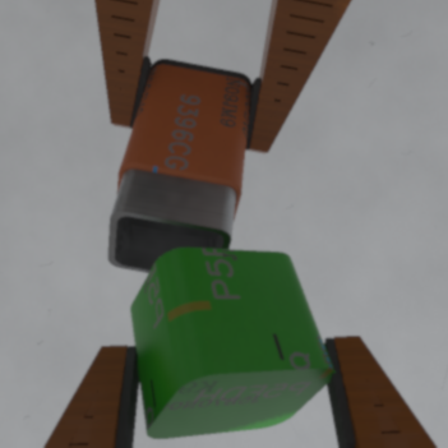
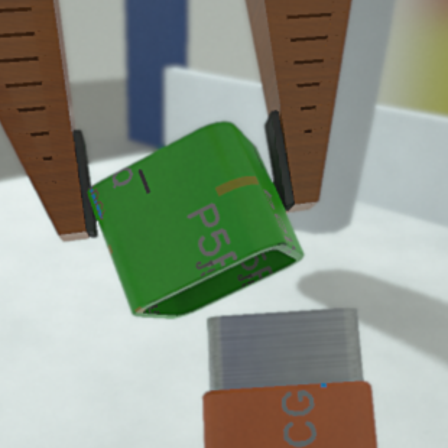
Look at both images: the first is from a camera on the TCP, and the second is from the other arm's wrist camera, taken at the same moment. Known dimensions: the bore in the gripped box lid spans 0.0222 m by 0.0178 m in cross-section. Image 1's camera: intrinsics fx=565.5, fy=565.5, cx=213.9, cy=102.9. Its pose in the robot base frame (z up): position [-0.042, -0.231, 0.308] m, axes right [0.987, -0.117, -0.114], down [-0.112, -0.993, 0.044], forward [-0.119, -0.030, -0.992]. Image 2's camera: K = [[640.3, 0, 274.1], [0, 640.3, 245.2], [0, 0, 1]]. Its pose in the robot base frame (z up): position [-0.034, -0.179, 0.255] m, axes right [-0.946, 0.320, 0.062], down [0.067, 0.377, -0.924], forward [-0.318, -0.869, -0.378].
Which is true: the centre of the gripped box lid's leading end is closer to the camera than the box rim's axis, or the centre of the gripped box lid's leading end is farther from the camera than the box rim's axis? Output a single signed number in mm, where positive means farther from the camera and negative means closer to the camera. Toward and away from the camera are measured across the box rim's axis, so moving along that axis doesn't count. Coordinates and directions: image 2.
-0.2
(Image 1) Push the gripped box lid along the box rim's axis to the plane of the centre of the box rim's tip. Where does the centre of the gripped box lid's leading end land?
(214, 256)
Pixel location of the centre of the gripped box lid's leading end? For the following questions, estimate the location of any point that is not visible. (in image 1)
(211, 284)
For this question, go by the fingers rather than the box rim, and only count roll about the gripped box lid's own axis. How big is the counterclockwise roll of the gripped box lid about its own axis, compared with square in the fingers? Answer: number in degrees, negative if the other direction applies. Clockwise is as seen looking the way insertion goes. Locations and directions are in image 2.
-26
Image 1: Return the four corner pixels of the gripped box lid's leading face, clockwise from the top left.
(163, 244), (299, 251), (249, 315), (123, 316)
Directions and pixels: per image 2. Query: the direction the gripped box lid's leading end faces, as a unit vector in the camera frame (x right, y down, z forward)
[0.39, 0.89, -0.23]
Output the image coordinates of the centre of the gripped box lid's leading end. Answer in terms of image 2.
(223, 285)
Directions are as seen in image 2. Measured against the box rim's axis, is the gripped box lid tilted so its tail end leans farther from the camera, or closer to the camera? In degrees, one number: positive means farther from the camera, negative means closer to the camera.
1
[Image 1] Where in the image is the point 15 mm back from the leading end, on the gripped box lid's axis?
(232, 369)
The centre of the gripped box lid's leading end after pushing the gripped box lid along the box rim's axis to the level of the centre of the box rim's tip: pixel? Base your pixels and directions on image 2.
(225, 322)
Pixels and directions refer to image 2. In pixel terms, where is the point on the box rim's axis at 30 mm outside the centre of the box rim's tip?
(270, 137)
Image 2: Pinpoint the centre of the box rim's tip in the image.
(282, 319)
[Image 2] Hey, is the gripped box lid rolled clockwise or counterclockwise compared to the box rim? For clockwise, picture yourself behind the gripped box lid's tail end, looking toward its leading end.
clockwise
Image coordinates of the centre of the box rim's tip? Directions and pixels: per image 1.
(167, 249)
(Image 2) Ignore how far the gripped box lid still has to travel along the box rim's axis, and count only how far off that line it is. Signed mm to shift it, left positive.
-8.7 mm
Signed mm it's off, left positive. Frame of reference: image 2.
8.7 mm
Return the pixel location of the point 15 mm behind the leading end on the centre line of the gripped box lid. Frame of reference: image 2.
(188, 200)
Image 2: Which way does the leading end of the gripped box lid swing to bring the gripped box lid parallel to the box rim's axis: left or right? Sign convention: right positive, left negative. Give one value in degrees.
-19
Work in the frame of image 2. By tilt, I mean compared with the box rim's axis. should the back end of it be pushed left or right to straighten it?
right
